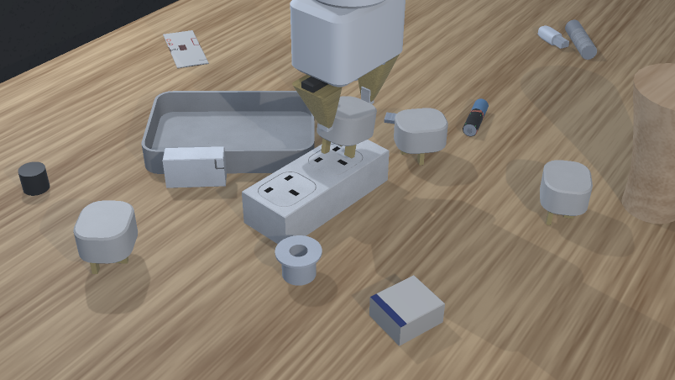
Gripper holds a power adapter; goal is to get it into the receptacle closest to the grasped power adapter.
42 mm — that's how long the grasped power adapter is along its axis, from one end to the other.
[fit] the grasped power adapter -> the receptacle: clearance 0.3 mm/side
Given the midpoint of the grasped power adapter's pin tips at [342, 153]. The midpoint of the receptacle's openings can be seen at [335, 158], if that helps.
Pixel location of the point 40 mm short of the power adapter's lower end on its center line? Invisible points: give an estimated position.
[348, 109]

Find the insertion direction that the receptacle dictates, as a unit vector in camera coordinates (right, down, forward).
[-0.04, 0.81, 0.59]

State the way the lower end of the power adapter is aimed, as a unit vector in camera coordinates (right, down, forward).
[-0.15, 0.87, 0.47]

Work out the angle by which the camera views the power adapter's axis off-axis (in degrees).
63°

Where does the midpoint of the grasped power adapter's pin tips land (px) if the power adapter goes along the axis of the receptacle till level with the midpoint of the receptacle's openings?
[342, 158]

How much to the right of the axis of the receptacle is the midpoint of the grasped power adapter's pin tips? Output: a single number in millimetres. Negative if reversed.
5.4

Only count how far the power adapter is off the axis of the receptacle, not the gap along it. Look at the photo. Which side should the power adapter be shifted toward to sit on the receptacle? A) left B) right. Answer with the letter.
A

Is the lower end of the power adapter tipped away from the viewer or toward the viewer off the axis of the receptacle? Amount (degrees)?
toward, 7°

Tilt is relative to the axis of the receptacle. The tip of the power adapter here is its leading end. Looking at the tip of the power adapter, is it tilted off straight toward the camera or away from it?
Toward

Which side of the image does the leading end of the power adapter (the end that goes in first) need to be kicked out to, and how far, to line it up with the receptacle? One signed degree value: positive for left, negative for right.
-6°

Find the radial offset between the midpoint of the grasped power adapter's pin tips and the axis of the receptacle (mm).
5.5 mm
